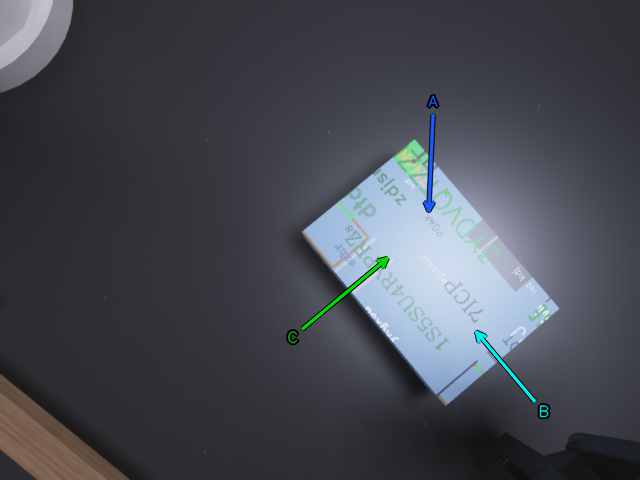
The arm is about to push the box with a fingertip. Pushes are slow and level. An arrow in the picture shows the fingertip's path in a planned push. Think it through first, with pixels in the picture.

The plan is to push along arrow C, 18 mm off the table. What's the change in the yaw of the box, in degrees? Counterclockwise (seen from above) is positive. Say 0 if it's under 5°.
Center of mass: (422, 270)
Path: (303, 328) to (386, 258)
Looking along the push, its line passes 14 mm left of the center of mass.
Pushing on the left turns it clockwise.
Answer: -12
